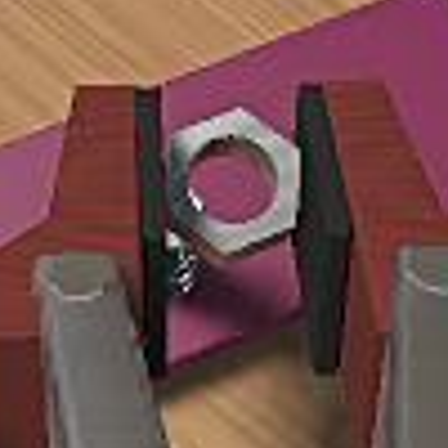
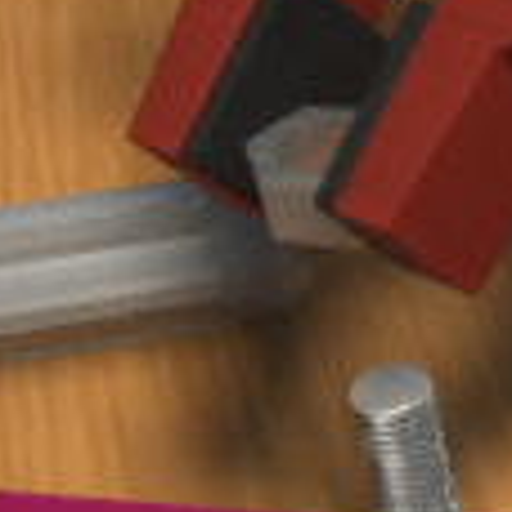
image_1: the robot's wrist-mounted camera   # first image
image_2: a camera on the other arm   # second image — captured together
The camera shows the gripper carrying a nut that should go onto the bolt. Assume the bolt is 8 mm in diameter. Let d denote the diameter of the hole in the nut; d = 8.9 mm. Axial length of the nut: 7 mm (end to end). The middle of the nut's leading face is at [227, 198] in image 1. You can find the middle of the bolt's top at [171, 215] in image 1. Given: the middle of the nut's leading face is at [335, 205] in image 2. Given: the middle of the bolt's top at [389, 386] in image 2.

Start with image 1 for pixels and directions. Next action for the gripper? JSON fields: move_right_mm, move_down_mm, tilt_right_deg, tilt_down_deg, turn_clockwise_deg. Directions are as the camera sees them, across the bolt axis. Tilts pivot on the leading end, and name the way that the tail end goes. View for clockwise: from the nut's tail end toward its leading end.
{"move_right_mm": -5.2, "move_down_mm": -3.2, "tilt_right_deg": -1, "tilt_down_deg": 0, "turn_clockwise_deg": 0}
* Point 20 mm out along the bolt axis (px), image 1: [176, 164]
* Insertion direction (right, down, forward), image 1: [0.00, 0.38, 0.93]
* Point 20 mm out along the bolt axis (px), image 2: [353, 228]
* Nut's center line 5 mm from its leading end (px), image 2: [324, 162]
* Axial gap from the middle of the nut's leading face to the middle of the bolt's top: 18.8 mm
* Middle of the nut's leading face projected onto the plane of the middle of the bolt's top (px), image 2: [370, 352]
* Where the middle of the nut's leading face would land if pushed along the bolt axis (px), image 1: [216, 242]
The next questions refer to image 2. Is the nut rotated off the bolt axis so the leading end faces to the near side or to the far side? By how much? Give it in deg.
0.9 deg to the near side
